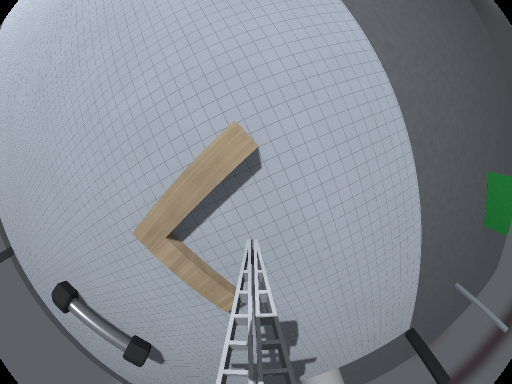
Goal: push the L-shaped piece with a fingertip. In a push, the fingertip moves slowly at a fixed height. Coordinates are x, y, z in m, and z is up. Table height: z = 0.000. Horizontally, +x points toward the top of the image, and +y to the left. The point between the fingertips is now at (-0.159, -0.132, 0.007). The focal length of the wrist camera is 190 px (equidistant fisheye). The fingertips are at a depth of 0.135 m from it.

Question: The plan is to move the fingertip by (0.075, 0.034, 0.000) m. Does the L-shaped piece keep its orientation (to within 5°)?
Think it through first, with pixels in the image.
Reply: The push goes from (252, 244) to (199, 138).
In the image, it goes mostly up.
The center of mass is at (191, 232).
The push's line passes right of the center of mass.
Pushing up, right of the center of mass, turns it counterclockwise.
Answer: No

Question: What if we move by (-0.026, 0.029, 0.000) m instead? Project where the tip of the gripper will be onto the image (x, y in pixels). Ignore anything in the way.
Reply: (216, 271)
